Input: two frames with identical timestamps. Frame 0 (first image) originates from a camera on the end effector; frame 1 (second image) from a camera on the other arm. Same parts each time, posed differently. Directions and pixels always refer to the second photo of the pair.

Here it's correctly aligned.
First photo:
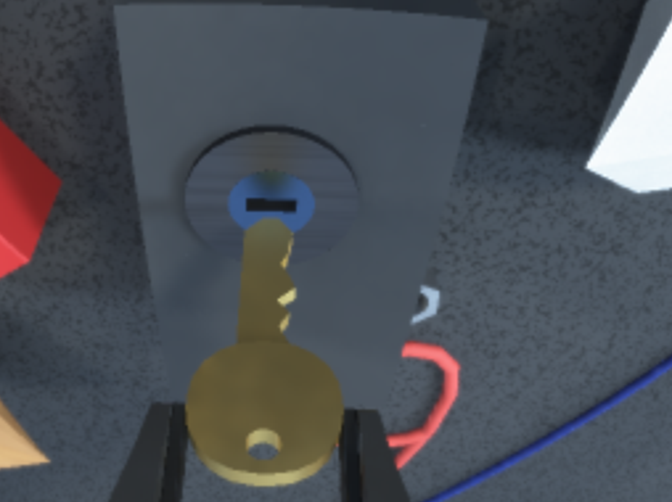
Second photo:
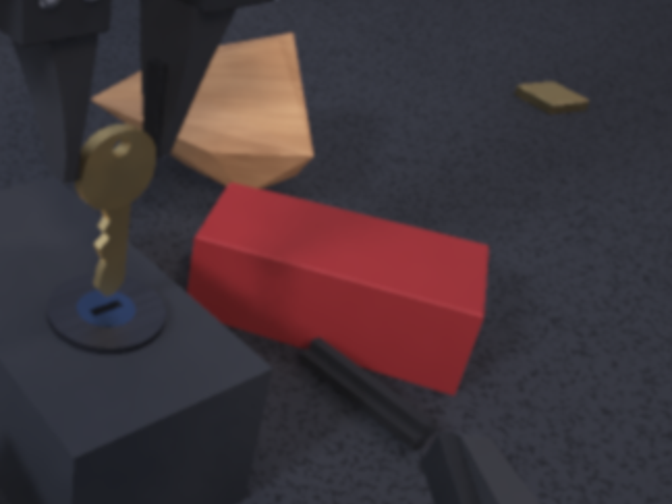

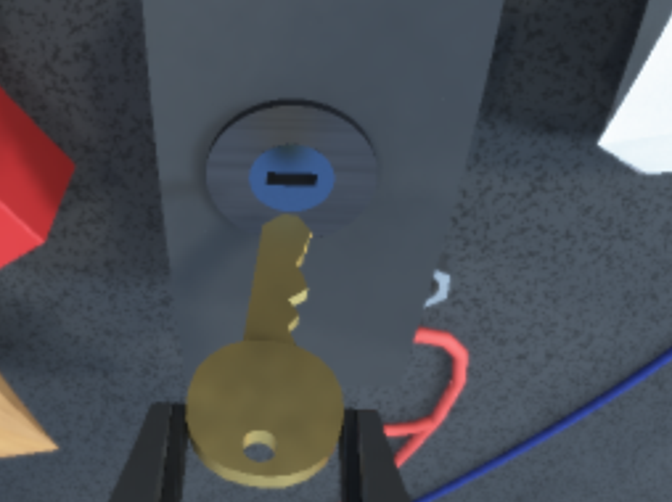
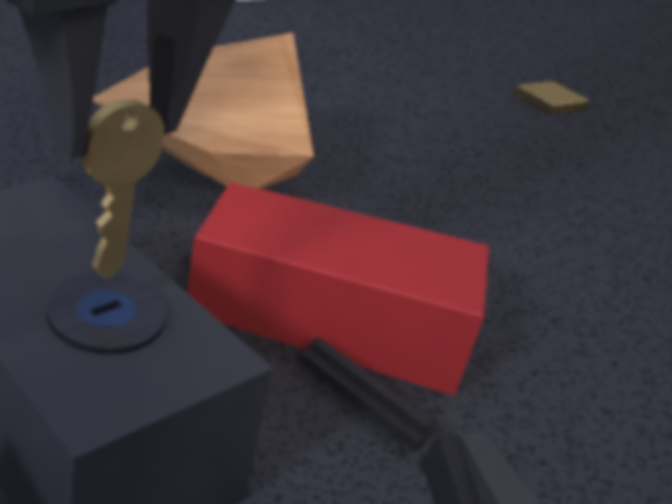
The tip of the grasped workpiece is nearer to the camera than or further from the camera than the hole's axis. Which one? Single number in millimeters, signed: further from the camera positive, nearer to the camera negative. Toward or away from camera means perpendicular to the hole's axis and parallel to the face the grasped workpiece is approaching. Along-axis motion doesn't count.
1.3
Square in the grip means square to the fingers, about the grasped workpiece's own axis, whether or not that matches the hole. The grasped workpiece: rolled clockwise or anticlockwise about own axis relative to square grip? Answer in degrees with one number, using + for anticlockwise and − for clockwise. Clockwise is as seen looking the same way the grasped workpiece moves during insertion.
-3
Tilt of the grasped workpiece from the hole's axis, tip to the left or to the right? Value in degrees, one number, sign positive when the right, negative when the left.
-3
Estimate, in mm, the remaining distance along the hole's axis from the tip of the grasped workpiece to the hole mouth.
8.4 mm

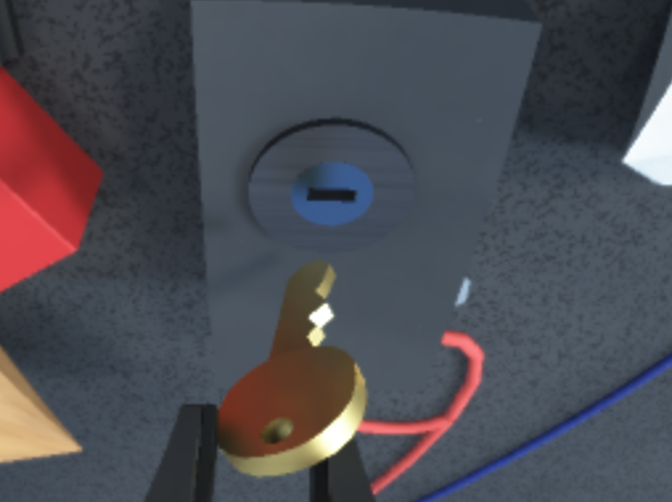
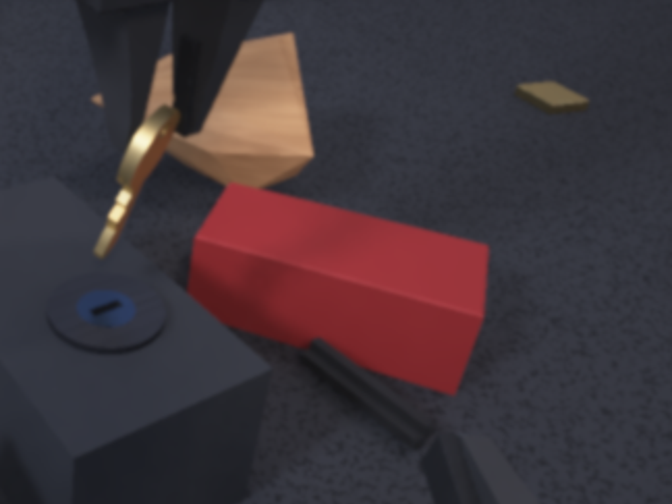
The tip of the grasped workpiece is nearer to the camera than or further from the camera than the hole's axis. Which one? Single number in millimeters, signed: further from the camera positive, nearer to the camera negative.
7.4
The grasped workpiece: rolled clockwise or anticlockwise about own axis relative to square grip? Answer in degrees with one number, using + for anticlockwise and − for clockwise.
28
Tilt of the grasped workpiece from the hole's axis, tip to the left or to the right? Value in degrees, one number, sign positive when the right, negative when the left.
-15
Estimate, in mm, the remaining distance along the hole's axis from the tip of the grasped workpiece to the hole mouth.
9.8 mm

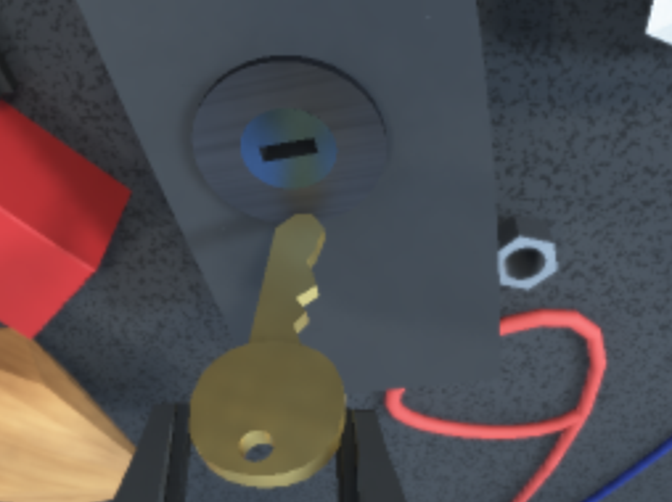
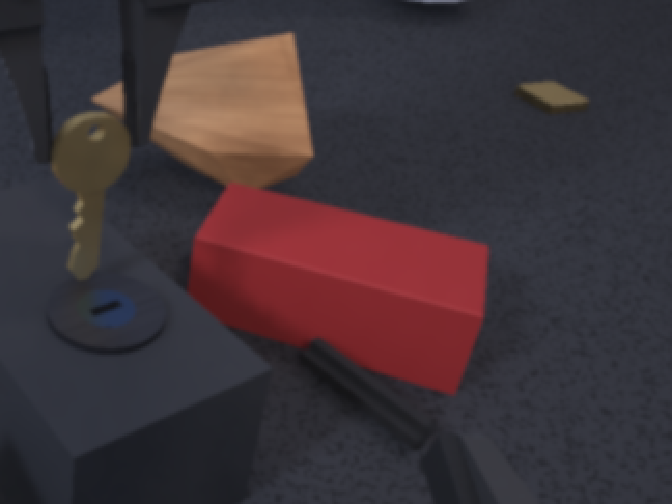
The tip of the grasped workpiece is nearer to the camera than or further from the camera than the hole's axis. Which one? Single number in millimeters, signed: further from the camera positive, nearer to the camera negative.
10.3
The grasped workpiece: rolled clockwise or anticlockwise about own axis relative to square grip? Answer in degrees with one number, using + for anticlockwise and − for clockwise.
12
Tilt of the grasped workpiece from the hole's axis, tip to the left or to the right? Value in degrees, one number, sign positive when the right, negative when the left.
-2
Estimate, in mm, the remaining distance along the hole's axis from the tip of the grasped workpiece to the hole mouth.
0.9 mm

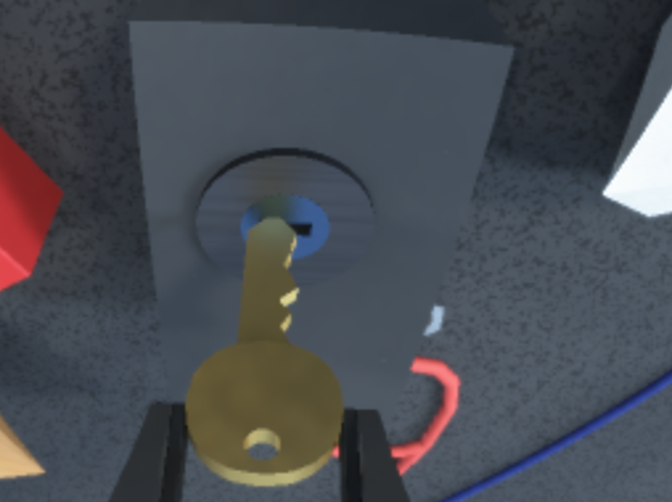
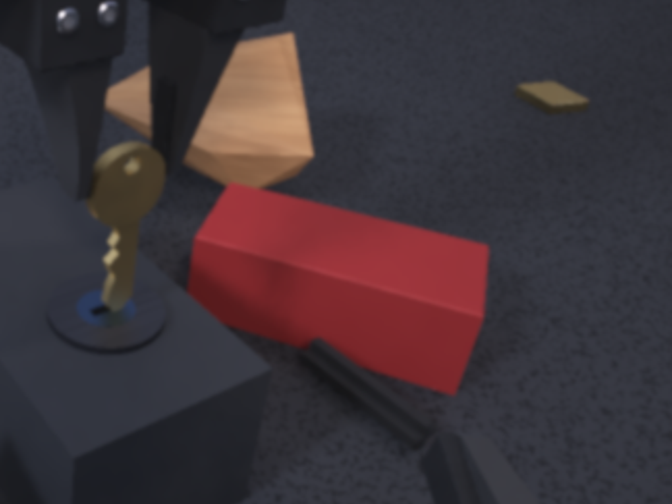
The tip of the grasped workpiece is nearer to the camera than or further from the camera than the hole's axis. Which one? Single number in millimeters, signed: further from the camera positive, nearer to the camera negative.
0.2
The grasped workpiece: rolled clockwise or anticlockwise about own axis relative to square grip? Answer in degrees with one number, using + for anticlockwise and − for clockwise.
0
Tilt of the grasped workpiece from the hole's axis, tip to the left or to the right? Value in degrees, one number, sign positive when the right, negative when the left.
-1
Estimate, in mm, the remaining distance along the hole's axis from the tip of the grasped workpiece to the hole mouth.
0.2 mm
